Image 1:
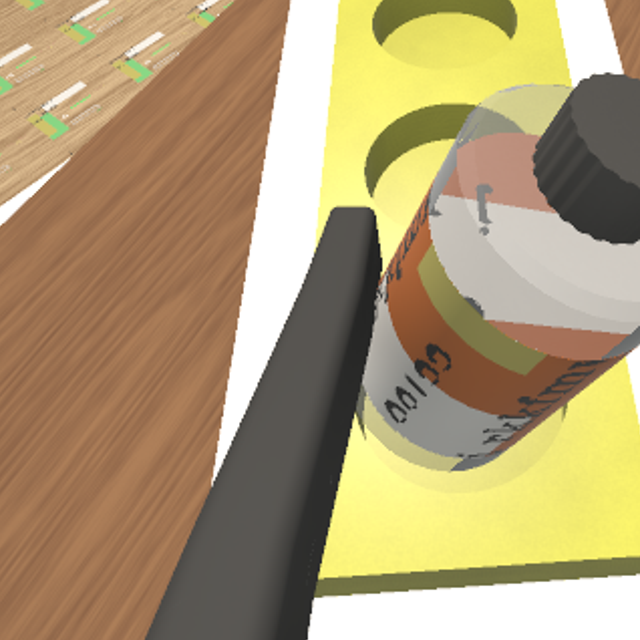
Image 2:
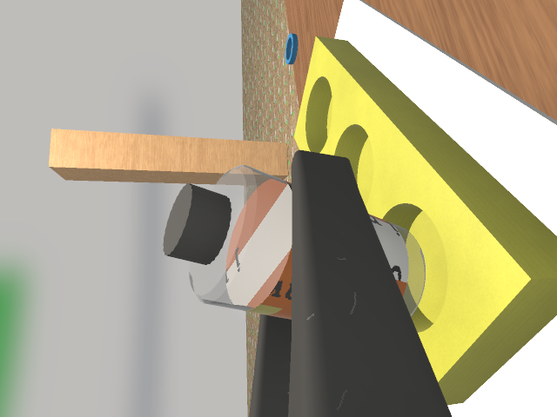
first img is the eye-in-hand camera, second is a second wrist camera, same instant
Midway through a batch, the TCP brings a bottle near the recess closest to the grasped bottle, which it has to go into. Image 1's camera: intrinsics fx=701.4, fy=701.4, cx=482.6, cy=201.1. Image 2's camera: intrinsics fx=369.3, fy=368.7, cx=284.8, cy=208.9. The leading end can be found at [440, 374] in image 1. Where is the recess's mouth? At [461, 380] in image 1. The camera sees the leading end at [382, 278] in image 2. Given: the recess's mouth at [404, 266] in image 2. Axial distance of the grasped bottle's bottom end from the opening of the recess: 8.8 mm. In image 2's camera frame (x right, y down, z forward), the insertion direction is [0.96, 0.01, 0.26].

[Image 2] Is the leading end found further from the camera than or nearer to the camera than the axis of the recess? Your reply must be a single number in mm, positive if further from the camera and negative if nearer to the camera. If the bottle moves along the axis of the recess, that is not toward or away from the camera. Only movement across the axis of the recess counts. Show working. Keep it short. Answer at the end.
Image 2: leading end at [382, 278], recess at [404, 266]
Image 1: leading end at [440, 374], recess at [461, 380]
Let g be the gap along the axis, d the offset away from image 2's camera, and s the offset downward in image 2
s ≈ 4.3 mm
In image 2 it looks 8.6 mm out along the axis: 0.84 g + 0.54 d - 0.01 s = 8.6
In image 1 it looks -4.6 mm across the axis (right is positive): -0.75 d - 0.66 s = -4.6
Solving: g = 8.8 mm, d = 2.3 mm
Answer: 2.3
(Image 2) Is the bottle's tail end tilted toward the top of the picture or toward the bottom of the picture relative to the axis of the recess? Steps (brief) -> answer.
Leading end at [382, 278]
50 mm back along its center line: [277, 247]
If it were straight, that would be at [259, 283]
The difference has a component of 33.6 px toward the top of the picture
At about 2.89 px/mm, that's 33.6 / 2.89 = 11.6 mm
Its tail end leans asin(11.6 / 50) = 13° that way, so its leading end points toward the bottom of the picture
Answer: Up
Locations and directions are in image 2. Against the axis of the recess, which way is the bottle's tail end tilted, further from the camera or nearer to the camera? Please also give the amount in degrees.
Nearer, 17°
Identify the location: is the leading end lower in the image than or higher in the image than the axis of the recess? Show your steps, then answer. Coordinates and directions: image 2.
Leading end at [382, 278], recess at [404, 266]
Gap along the axis ≈ 8.8 mm
Pushed straight in, it lands at [401, 277]
Its miss has a component of 10.9 px toward the bottom of the picture
Scale that way ≈ 2.52 px/mm
Offset = 10.9 / 2.52 = 4.3 mm
Answer: Lower
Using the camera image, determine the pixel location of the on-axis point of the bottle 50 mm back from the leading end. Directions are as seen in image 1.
[534, 260]
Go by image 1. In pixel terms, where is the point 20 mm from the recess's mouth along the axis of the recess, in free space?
[458, 343]
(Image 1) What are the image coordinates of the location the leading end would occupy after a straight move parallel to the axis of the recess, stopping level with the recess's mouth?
[442, 389]
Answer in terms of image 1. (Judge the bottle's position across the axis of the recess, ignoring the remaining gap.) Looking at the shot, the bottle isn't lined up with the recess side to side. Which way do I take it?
Right
